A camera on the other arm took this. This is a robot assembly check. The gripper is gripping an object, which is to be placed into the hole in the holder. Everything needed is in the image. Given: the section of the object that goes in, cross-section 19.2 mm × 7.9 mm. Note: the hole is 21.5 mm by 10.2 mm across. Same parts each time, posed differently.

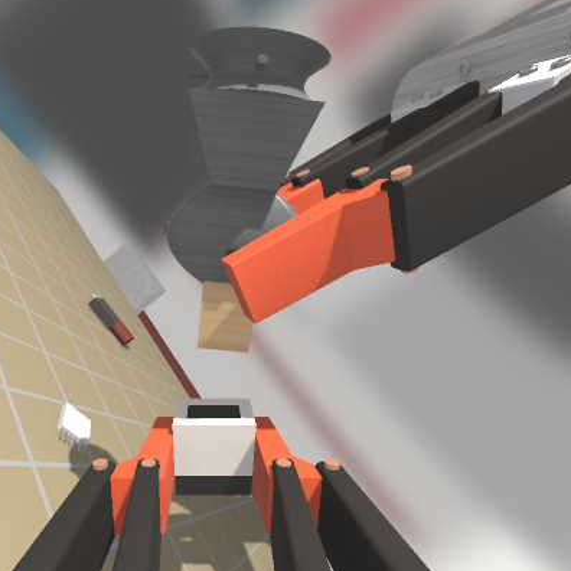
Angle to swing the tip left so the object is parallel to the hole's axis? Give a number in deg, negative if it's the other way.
-5.5
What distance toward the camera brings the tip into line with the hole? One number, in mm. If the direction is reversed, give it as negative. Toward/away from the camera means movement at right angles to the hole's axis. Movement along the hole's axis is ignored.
3.2

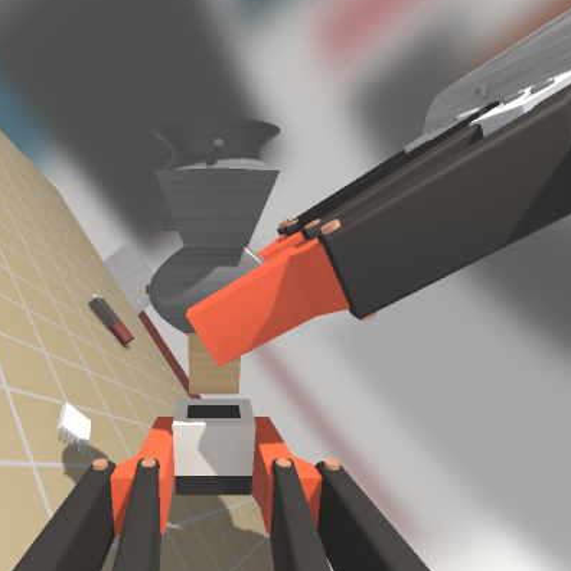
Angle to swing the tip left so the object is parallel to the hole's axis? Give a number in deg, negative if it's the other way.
0.0
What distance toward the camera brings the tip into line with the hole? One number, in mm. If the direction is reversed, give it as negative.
0.0

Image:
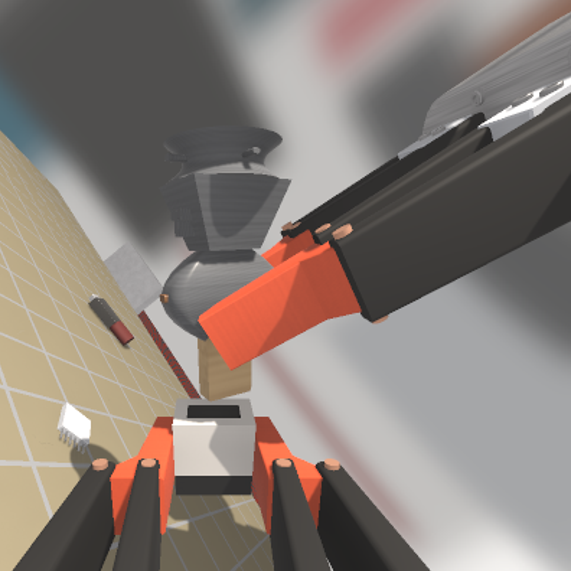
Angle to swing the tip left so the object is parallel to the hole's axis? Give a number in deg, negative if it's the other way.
1.9
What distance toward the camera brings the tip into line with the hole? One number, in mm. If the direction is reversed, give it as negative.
0.5

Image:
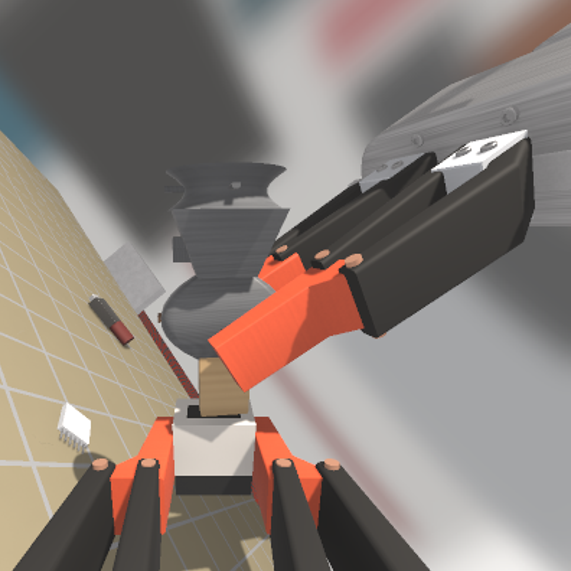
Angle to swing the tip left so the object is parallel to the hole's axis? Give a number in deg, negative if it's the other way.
0.7
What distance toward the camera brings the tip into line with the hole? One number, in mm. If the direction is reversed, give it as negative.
0.3

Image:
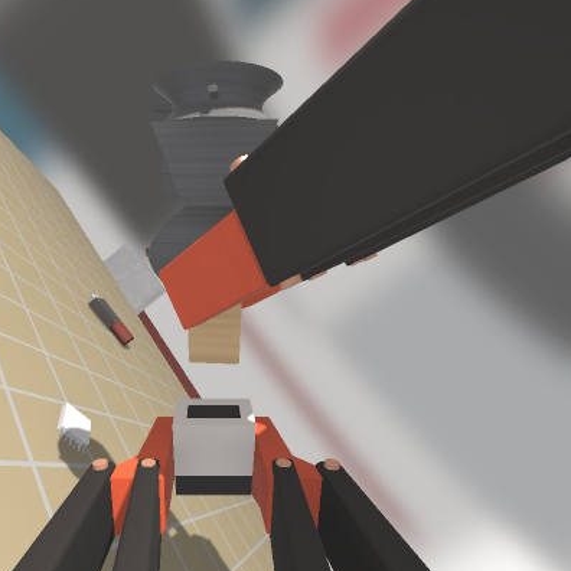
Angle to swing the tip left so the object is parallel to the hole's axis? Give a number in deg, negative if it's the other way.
0.0
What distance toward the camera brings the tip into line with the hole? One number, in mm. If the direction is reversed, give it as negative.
3.0

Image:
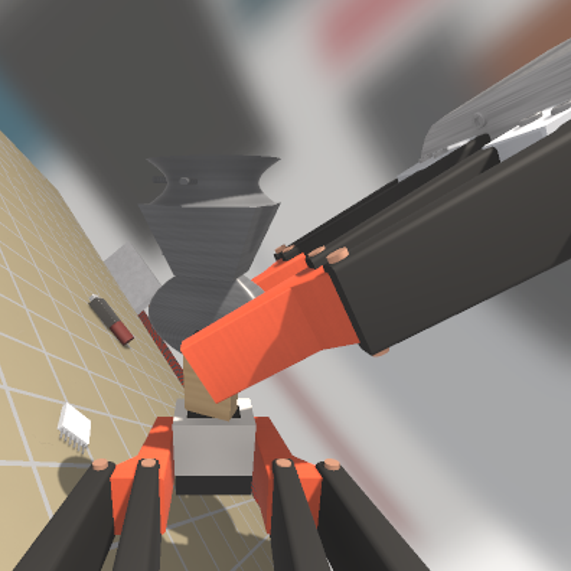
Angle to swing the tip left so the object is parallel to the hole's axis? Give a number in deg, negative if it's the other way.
-0.1
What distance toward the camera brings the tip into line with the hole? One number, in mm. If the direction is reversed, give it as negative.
-3.1
